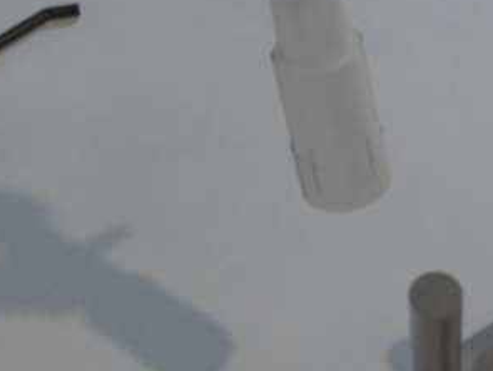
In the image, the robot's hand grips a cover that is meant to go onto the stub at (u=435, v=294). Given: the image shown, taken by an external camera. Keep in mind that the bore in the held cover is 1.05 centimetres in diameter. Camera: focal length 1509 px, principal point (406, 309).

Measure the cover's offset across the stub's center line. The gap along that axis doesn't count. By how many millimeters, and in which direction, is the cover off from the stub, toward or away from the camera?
19.4 mm away from the camera

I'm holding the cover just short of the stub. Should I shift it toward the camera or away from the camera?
I should shift it toward the camera.

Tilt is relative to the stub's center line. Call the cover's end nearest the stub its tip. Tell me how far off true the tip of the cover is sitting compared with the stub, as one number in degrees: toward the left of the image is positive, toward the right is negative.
-6°

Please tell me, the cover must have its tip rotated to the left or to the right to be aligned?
To the left.

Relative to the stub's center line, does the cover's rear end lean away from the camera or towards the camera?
away

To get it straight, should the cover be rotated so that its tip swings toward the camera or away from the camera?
Away from the camera
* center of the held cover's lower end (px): (346, 184)
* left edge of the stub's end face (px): (408, 296)
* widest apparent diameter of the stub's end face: 55 px
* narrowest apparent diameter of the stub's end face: 47 px
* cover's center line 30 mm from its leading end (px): (315, 42)
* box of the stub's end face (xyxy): [408, 271, 463, 318]
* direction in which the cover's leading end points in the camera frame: [0.14, 0.72, 0.67]
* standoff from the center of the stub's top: 7.5 mm
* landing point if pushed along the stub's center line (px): (349, 207)
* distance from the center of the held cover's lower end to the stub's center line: 24.3 mm
